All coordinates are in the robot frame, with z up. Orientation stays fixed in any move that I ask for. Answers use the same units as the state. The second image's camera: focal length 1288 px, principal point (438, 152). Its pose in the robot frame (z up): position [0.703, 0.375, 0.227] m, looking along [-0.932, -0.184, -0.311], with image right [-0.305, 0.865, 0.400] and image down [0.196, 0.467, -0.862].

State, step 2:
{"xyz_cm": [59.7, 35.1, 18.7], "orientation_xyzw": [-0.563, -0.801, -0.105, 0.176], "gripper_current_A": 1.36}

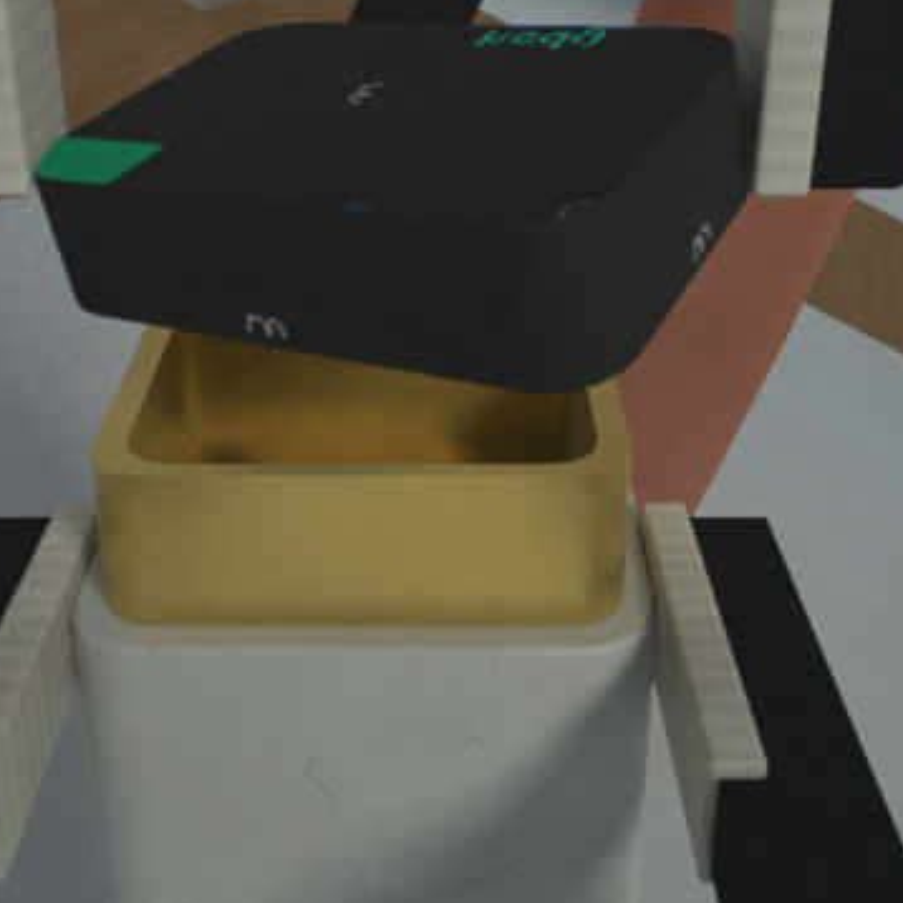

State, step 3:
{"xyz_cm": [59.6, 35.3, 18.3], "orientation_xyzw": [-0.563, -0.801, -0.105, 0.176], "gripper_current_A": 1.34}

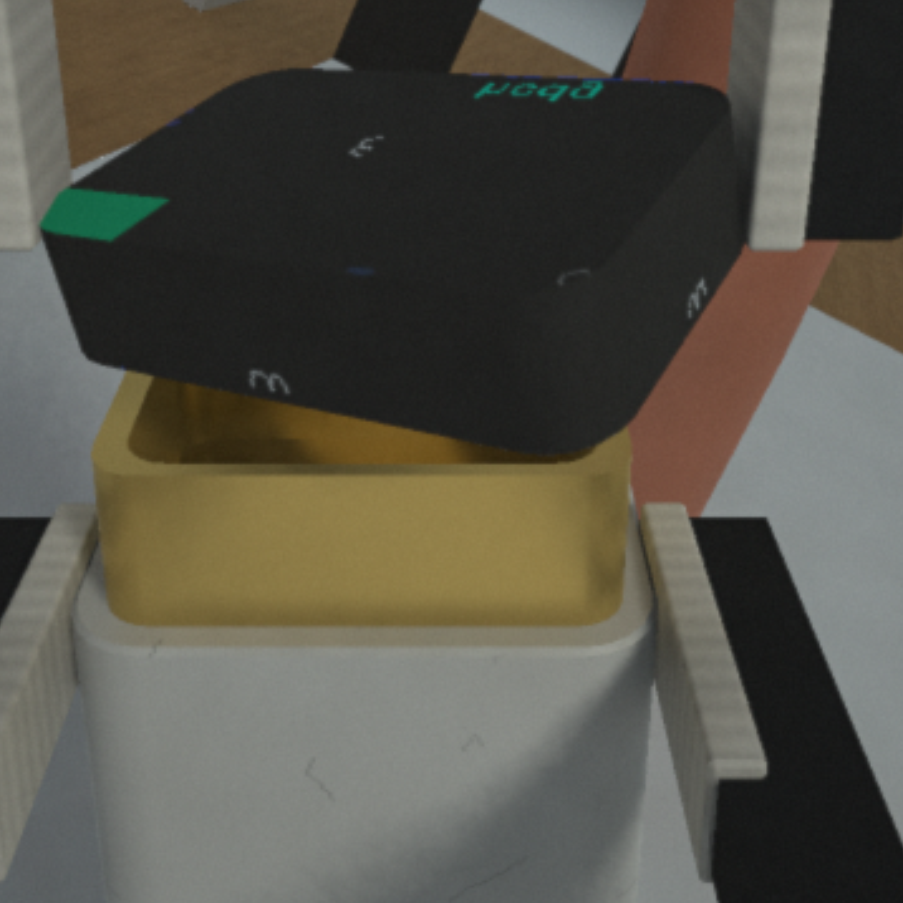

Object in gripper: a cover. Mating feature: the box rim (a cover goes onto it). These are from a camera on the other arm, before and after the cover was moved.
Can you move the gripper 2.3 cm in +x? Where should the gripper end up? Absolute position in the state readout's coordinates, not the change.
[61.9, 35.3, 18.3]

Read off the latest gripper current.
1.34 A

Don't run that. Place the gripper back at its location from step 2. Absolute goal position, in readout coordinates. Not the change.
[59.7, 35.1, 18.7]
